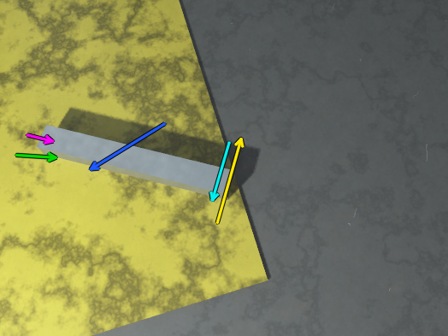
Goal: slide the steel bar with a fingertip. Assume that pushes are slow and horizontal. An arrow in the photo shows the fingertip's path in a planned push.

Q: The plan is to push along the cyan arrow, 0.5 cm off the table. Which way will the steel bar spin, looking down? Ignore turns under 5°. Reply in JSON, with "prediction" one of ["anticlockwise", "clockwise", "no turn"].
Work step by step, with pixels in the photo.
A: The push goes from (229, 142) to (212, 199).
In the photo, it goes mostly down.
The center of mass is at (136, 162).
The push's line passes right of the center of mass.
Pushing down, right of the center of mass, turns it clockwise.
Answer: {"prediction": "clockwise"}
